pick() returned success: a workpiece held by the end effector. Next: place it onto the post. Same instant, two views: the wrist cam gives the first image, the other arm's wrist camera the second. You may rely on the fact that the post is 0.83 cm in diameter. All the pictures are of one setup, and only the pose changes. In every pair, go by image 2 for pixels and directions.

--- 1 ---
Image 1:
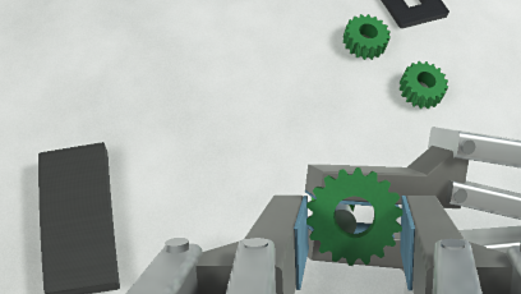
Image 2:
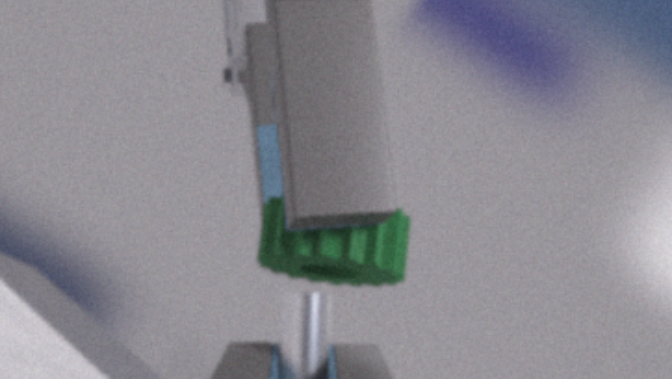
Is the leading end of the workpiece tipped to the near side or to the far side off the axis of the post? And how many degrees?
Near side, 6°

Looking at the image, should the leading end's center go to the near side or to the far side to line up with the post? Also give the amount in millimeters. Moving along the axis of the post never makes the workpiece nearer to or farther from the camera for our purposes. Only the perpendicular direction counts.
Far side, 3 mm

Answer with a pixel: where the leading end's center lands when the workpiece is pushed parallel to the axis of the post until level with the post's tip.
(330, 294)

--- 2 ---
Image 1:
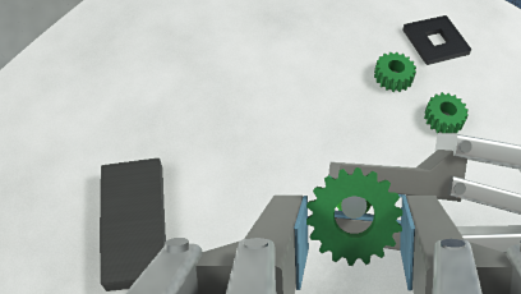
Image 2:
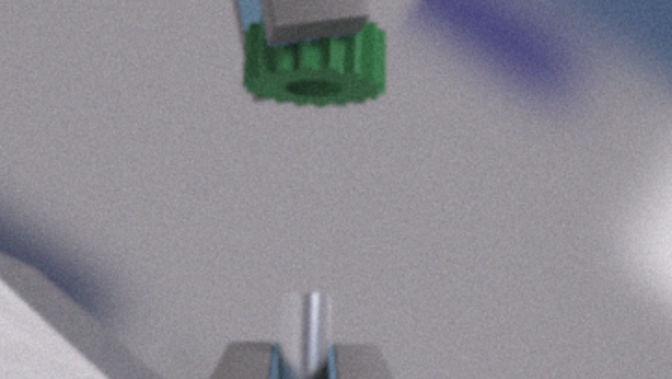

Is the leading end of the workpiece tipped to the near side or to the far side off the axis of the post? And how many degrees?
0°

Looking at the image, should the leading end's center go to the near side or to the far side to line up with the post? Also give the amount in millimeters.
0 mm

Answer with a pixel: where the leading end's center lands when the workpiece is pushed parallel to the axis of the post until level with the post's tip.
(307, 294)

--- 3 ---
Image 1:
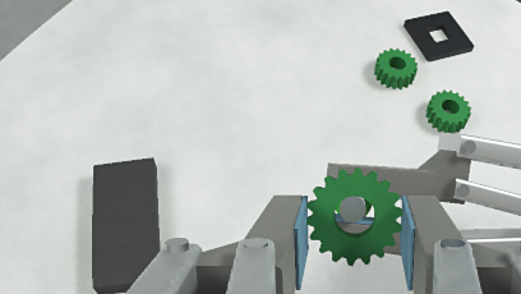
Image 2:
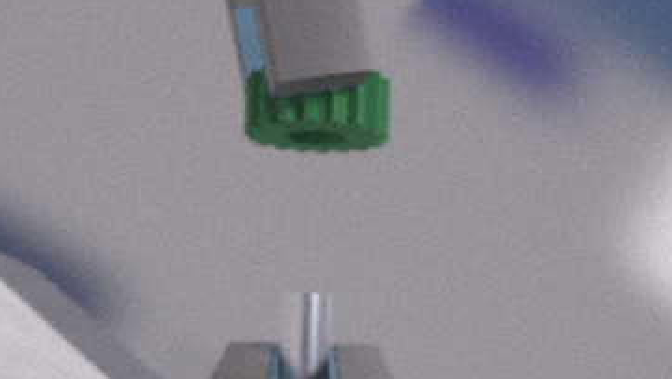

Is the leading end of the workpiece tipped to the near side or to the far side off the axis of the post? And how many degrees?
0°

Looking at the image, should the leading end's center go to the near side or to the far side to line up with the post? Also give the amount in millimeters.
0 mm

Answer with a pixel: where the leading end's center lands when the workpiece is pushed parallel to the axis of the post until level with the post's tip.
(311, 294)

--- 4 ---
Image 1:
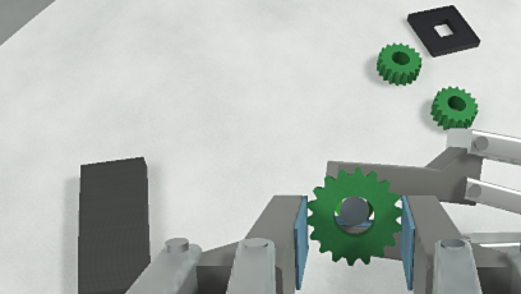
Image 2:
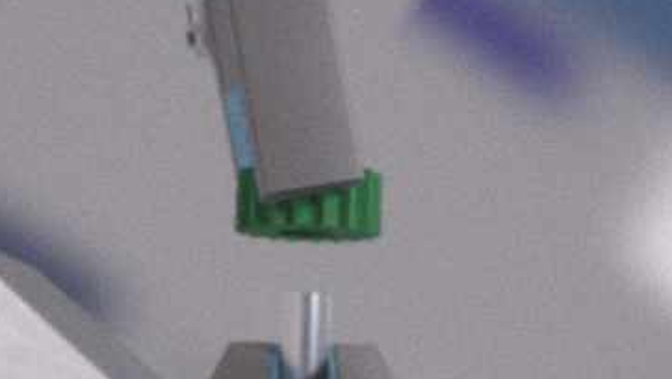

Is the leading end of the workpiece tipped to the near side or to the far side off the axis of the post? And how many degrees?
0°

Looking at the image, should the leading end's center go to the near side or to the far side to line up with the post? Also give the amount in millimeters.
0 mm

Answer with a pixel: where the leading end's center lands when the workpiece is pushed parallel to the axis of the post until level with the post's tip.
(305, 294)

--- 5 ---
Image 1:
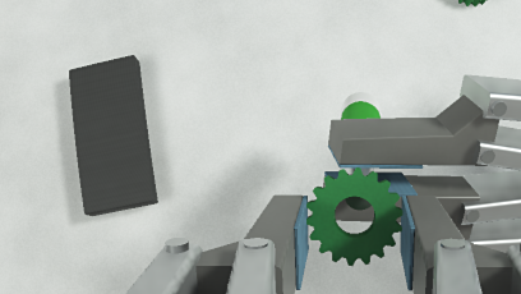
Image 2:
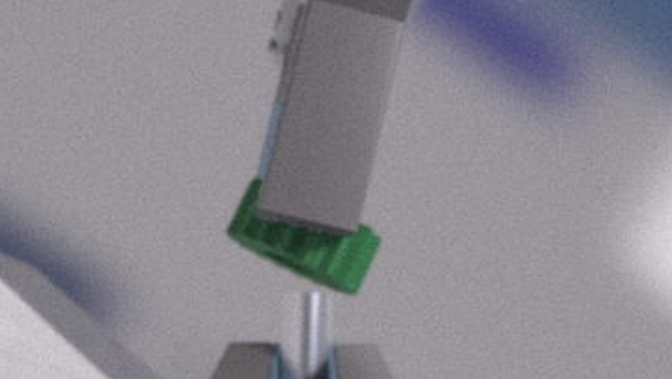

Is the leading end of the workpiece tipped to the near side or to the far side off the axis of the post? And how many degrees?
Near side, 2°

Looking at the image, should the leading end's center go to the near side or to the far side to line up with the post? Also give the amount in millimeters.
Near side, 1 mm

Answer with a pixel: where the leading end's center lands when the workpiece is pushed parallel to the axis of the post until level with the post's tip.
(289, 294)
